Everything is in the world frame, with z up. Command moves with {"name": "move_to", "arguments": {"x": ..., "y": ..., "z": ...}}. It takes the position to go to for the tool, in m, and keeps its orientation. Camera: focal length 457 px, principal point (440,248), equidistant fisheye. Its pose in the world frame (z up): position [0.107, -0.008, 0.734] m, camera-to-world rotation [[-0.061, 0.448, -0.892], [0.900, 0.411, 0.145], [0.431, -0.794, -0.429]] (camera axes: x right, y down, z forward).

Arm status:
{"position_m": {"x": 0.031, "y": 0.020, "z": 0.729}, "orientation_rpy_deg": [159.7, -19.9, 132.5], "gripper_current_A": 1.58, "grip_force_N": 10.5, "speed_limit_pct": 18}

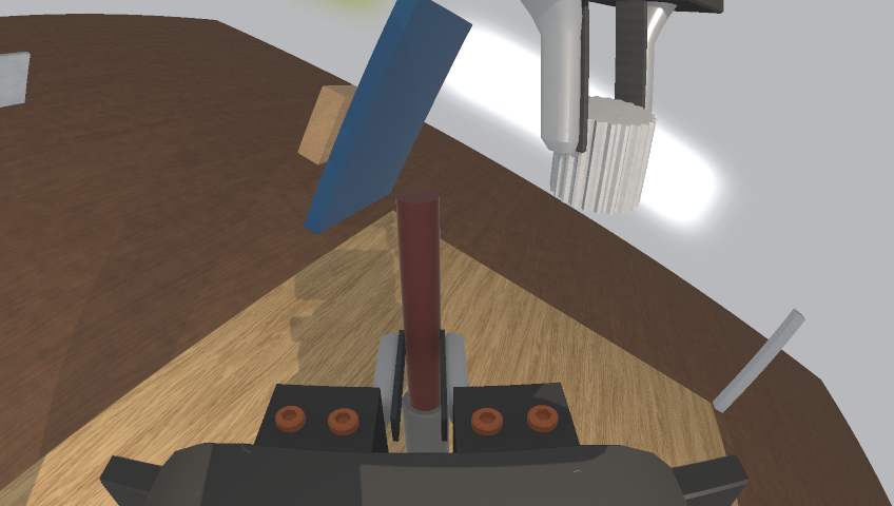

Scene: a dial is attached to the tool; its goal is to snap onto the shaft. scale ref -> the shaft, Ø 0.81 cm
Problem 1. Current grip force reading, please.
10.5 N
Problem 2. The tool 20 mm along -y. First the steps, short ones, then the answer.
Now at {"x": 0.031, "y": 0.020, "z": 0.729}
Move by {"x": 0.000, "y": -0.020, "z": 0.000}
x: 0.031 + 0.000 = 0.031
y: 0.020 - 0.020 = 0.000
z: 0.729 + 0.000 = 0.729
Answer: {"name": "move_to", "arguments": {"x": 0.031, "y": 0.000, "z": 0.729}}
